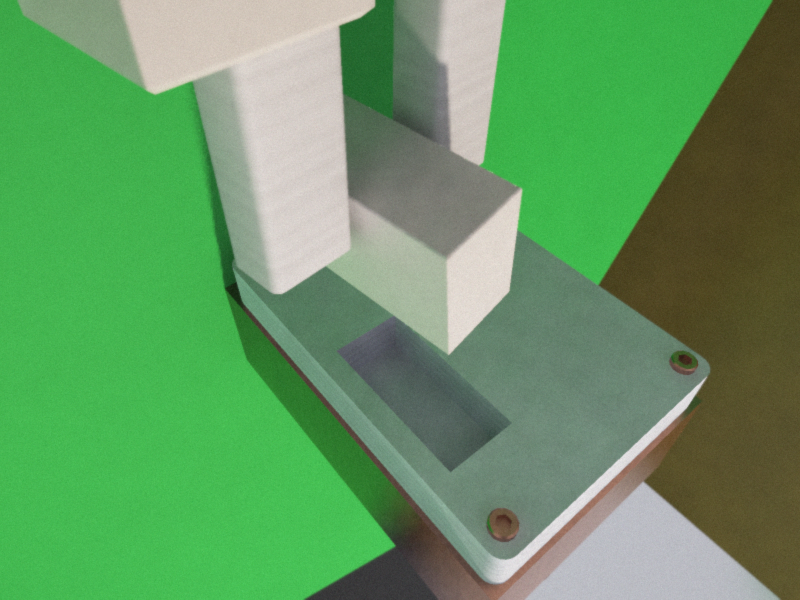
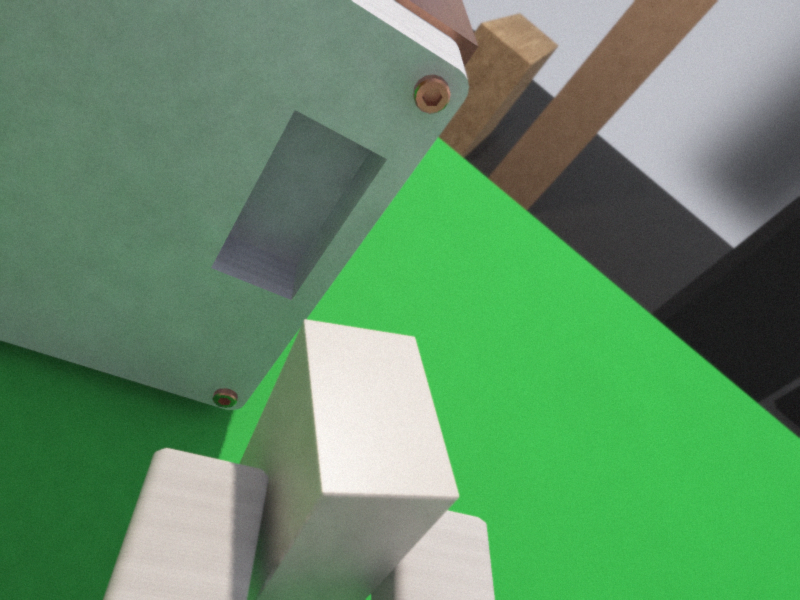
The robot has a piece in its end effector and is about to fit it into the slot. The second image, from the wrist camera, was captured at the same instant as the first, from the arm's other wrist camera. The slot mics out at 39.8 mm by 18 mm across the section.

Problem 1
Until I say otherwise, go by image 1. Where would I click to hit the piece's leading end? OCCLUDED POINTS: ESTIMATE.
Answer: (392, 263)

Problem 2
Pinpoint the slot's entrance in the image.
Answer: (419, 385)

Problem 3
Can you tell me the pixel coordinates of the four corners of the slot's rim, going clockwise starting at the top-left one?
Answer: (336, 350), (395, 314), (512, 423), (450, 472)

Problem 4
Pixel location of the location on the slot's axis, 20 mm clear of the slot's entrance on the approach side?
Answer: (422, 328)

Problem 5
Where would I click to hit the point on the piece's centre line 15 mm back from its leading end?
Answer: (383, 200)

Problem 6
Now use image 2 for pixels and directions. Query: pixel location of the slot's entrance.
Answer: (293, 217)

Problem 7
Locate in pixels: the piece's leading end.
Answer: (314, 413)

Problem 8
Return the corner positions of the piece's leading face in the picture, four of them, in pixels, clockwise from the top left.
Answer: (304, 317), (414, 335), (322, 481), (232, 477)

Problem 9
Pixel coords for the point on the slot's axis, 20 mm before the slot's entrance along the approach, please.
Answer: (281, 287)

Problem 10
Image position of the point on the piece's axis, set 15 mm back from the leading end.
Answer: (325, 511)

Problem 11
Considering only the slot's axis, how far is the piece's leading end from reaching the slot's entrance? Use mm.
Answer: 43 mm

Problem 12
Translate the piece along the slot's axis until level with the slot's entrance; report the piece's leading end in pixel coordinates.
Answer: (329, 233)

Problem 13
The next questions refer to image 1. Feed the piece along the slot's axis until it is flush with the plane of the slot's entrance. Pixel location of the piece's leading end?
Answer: (393, 404)

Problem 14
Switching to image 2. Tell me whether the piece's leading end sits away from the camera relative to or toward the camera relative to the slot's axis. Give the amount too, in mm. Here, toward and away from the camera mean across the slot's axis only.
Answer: Away, 3 mm

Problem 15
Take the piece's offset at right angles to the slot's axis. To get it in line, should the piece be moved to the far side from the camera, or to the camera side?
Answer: To the camera side, 3 mm.

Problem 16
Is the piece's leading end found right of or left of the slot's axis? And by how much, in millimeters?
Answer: Right, 7 mm

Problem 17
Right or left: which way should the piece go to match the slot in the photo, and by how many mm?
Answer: Left, 7 mm

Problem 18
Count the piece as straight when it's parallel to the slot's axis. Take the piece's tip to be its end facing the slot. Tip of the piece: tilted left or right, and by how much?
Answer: Left by 9°

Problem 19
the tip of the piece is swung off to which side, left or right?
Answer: left

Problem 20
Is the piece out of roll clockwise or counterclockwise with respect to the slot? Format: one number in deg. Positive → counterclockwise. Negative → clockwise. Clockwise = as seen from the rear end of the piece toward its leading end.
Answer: 8

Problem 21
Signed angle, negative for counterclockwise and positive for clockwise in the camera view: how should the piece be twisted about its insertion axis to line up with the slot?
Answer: 8°
